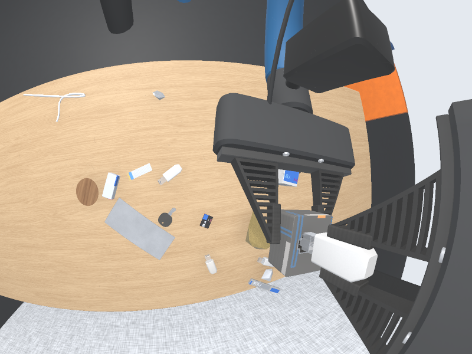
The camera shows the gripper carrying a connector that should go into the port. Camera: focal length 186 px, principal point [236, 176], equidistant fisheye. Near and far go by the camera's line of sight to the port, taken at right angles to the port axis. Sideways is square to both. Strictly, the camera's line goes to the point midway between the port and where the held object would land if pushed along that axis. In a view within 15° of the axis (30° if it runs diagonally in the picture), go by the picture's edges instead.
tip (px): [306, 240]
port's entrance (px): [305, 243]
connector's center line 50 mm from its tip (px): [367, 265]
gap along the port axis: 0 mm
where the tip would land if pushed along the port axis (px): [305, 240]
